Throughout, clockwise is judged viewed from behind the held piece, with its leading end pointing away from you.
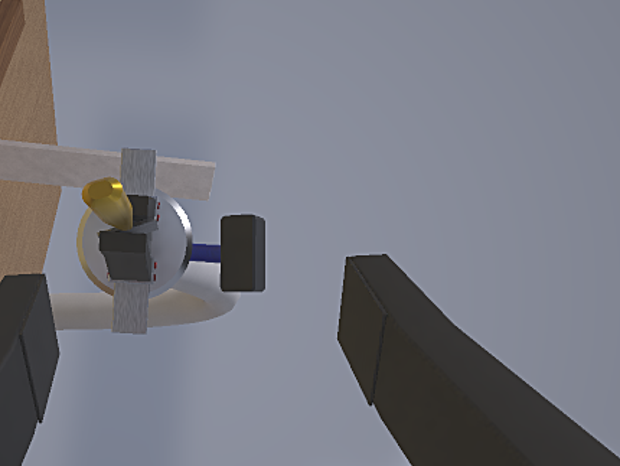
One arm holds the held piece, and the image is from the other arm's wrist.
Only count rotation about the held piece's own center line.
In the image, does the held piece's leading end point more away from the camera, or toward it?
toward

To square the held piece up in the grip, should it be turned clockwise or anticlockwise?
anticlockwise
